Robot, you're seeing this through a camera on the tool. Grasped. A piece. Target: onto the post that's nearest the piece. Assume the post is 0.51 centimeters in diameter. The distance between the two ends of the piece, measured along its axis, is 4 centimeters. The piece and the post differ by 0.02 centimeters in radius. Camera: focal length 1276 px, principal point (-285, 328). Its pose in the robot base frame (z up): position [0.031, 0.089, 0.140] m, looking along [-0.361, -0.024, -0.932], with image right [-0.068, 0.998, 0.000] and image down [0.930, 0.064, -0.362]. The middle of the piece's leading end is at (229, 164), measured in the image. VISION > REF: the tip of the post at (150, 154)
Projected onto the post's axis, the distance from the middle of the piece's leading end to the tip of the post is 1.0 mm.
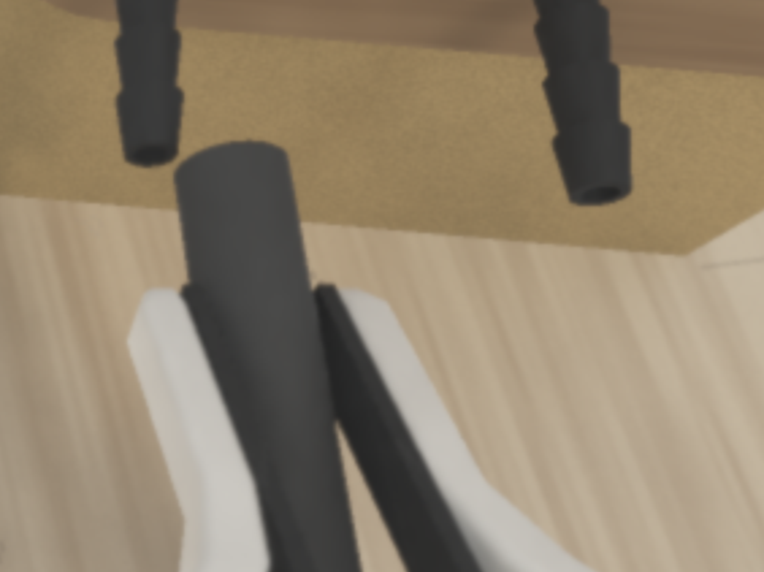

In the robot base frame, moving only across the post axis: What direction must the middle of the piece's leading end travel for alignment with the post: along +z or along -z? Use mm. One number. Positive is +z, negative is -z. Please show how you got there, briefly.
Move right ≈ -5.6 mm, along [0.03, 0.94, 0.34]
Move to the far side ≈ -0.6 mm, along [0.01, 0.34, -0.94]
z: -5.6 × 0.34 + -0.6 × -0.94 = -1.3 mm
Answer: -1.3
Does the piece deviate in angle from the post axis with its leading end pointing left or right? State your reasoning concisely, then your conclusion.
Leading end at (229, 164)
20 mm back along its center line: (270, 419)
If it were straight, that would be at (242, 417)
The difference has a component of 28.3 px right
At about 15.53 px/mm, that's 28.3 / 15.53 = 1.8 mm
Its tail end leans asin(1.8 / 20) = 5° that way, so its leading end points left
Answer: Left
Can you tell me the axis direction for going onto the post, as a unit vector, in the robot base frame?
[-1.00, 0.03, 0.00]
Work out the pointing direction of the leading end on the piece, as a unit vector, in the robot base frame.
[-1.00, -0.07, 0.01]
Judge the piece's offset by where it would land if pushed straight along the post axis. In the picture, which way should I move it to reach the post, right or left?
left
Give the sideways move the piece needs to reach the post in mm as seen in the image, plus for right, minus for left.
-5.6 mm
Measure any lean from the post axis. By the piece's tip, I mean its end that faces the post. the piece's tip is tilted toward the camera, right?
yes
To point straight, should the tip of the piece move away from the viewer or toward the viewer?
away
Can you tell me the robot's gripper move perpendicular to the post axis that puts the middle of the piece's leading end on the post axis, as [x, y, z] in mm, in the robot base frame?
[-0.2, -5.5, -1.3]
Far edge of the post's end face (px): (151, 167)
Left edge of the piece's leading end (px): (172, 173)
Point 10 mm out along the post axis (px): (153, 273)
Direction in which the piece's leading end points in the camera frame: [0.00, -0.94, 0.35]
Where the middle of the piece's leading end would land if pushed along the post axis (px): (229, 152)
